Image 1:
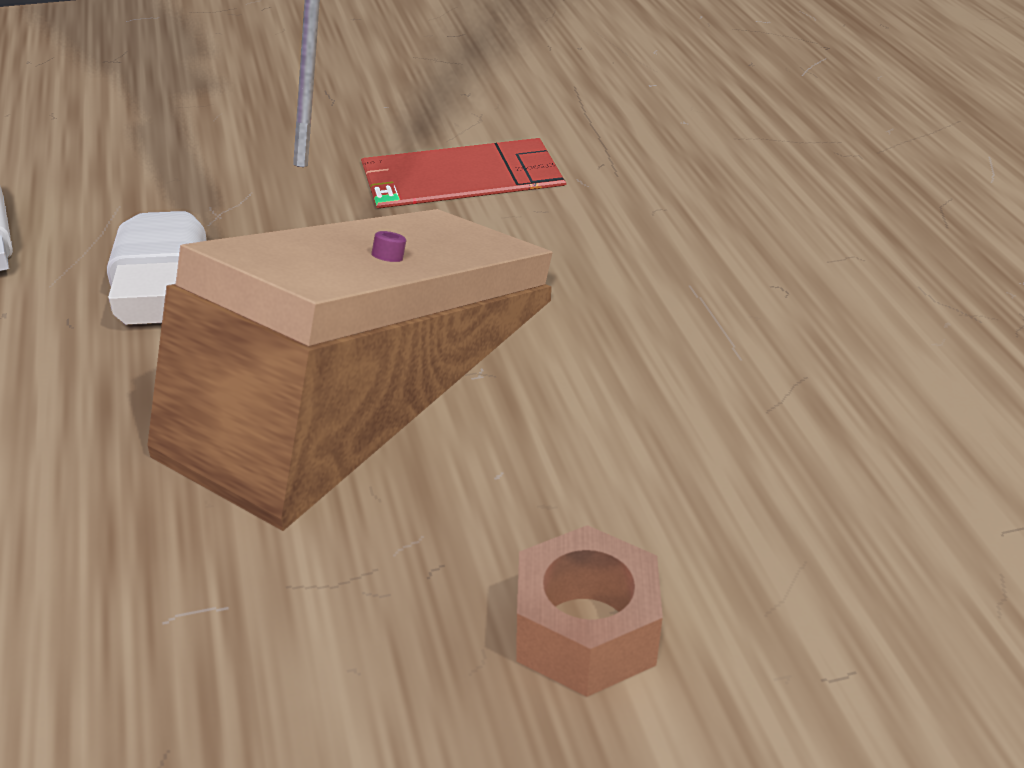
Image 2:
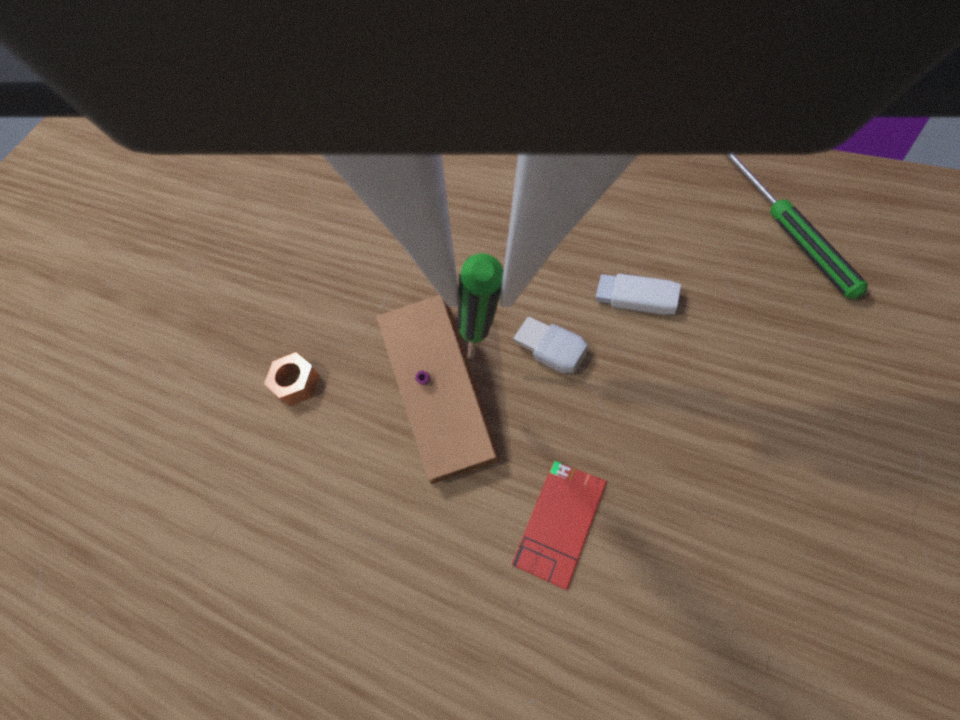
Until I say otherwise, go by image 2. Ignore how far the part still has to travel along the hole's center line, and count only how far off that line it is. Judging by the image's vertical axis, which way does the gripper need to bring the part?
Down
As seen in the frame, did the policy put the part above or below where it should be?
Above
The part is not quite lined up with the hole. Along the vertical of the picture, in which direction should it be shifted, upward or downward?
Downward
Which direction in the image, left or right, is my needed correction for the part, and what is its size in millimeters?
Left, 25.9 mm
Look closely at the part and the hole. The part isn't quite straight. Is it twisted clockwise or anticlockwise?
clockwise
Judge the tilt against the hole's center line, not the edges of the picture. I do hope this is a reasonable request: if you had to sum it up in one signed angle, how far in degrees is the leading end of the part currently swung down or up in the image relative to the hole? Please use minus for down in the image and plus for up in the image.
-2°
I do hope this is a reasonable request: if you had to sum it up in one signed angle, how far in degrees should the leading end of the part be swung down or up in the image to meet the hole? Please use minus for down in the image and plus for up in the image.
+2°
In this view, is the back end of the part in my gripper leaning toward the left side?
No
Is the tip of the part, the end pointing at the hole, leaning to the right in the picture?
No
